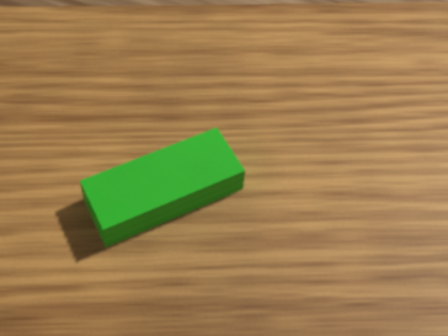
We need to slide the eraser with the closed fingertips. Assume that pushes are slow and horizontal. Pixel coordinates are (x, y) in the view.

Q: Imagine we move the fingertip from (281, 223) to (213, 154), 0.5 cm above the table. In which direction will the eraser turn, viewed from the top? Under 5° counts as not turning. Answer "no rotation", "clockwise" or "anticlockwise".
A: anticlockwise
